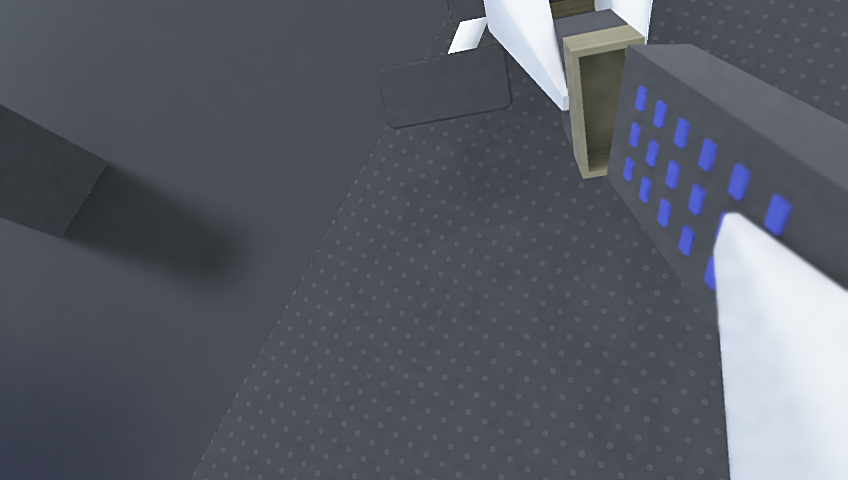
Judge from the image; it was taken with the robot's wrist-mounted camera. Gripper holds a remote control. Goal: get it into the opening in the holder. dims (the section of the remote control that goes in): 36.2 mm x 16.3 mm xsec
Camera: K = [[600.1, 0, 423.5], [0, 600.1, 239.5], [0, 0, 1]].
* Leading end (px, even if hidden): (645, 112)
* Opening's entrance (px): (612, 112)
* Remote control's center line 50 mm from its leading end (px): (732, 192)
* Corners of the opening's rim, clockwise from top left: (578, 57), (638, 45), (643, 163), (588, 172)
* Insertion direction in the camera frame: [0.08, -0.49, 0.87]
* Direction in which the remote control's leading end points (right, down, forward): [-0.03, -0.50, 0.87]
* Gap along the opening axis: 20 mm
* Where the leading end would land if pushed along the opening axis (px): (628, 91)
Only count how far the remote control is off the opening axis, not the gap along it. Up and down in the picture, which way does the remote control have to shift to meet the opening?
Down
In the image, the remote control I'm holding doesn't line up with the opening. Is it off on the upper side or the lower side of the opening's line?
upper
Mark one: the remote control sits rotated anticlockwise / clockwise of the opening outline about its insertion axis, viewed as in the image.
clockwise
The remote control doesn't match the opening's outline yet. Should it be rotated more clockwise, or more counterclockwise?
It should be rotated more counterclockwise.
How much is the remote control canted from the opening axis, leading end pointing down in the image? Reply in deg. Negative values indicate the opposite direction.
0
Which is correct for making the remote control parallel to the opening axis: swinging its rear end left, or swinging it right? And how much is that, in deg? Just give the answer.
Left, 6°
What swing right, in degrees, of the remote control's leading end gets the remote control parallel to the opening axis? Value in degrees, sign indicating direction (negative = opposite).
6
